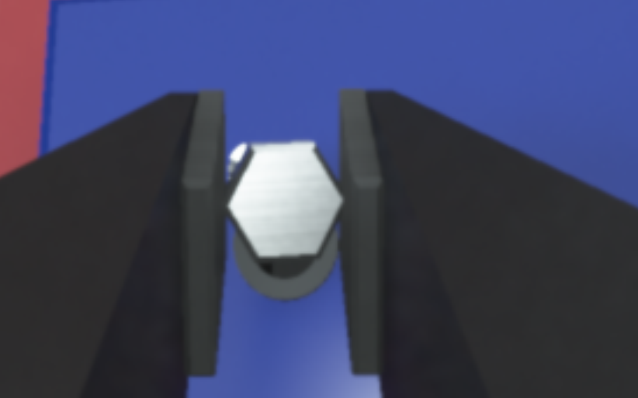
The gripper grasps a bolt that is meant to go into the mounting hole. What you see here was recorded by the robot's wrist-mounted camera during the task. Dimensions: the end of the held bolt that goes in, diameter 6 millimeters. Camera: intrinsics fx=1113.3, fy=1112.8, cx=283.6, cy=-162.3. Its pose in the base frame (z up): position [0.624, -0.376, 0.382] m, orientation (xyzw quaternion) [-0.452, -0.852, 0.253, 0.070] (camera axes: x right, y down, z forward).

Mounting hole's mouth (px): [284, 242]
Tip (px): [253, 170]
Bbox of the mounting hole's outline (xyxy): [251, 207, 318, 279]
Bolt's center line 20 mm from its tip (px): [271, 187]
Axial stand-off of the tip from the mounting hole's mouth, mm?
Can't tell exactly from nearly end-on: roughly 0 to 5 mm. A look from the side would settle it.
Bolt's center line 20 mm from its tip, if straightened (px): [226, 120]
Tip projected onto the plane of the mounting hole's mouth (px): [256, 175]
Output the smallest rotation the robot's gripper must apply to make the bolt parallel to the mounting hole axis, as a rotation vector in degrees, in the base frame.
[20, -7, 0]
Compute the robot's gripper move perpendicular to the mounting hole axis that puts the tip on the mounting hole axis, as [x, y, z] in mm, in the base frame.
[4.1, 6.9, 0.0]
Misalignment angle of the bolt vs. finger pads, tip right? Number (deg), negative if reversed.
-6.1
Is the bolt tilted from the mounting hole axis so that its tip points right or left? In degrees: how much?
12.2 deg left
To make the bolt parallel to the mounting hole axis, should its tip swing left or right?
Right
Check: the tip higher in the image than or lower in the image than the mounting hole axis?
Higher
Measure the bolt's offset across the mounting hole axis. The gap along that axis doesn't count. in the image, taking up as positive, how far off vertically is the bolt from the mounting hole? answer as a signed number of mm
+7.4 mm
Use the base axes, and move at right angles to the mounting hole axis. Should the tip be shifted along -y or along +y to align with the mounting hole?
+y
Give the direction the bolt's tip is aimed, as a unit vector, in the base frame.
[-0.12, -0.35, -0.93]
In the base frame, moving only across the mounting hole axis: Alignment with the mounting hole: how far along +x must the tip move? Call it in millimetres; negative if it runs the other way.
4.1
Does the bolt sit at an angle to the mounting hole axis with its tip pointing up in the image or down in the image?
Up
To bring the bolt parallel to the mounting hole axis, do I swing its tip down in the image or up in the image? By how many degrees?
17.7 deg down
